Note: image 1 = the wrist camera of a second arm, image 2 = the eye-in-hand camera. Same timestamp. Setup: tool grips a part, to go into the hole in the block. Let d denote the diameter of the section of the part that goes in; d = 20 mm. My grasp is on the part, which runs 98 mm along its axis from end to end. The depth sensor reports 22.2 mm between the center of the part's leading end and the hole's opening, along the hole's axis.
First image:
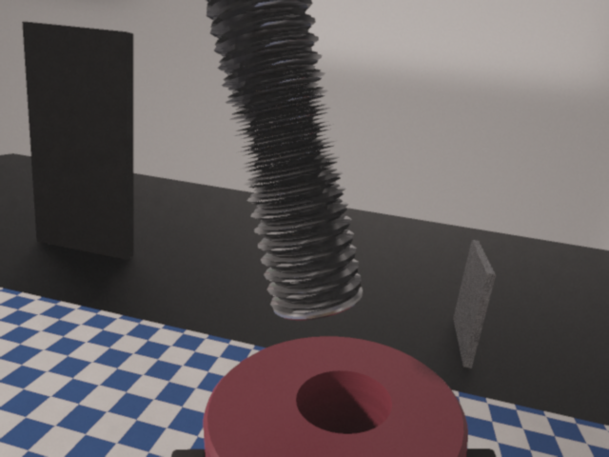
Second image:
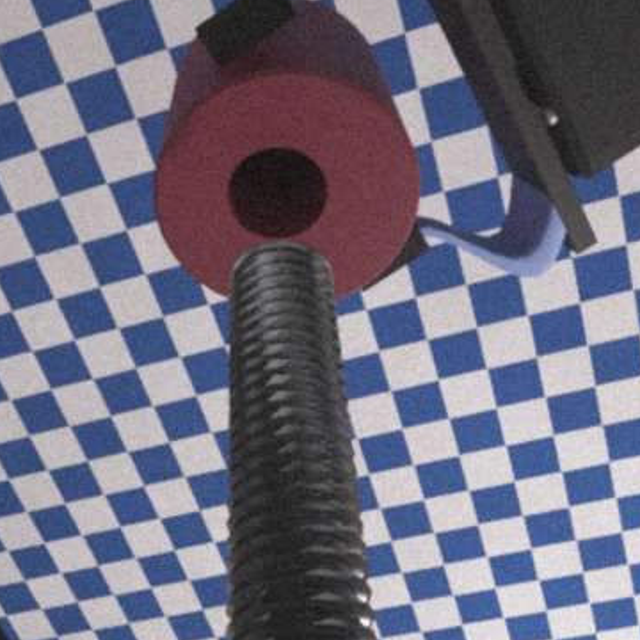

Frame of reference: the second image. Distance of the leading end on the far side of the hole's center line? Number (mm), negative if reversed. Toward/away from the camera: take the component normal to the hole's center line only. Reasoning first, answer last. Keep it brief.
The second image: leading end at (280, 276), hole at (277, 194)
The first image: leading end at (318, 301), hole at (343, 399)
Let g be the gap along the axis, d the offset away from the second image's camera, and s the offset to the right in the second image
s ≈ -0.3 mm
In the second image it looks 15.4 mm out along the axis: 0.44 g + 0.9 d = 15.4
In the first image it looks 19.1 mm out along the axis: 0.79 g + 0.23 d - 0.57 s = 19.1
Solving: g = 22.1 mm, d = 6.3 mm
=> 6.3

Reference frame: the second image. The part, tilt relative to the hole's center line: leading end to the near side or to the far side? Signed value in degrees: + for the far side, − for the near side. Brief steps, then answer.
Leading end at (280, 276)
50 mm back along its center line: (293, 512)
If it were straight, that would be at (291, 465)
The difference has a component of 52.2 px to the far side
At about 5.03 px/mm, that's 52.2 / 5.03 = 10.4 mm
Its tail end leans asin(10.4 / 50) = 12° that way, so its leading end points to the near side
=> -12
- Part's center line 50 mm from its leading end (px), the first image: (268, 55)
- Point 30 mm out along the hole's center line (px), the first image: (346, 272)
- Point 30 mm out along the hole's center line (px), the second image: (281, 269)
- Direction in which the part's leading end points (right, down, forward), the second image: [-0.01, -0.70, 0.72]
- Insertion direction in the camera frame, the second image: [0.01, -0.53, 0.85]
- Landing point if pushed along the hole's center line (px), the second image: (277, 221)
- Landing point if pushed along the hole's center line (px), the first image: (318, 390)
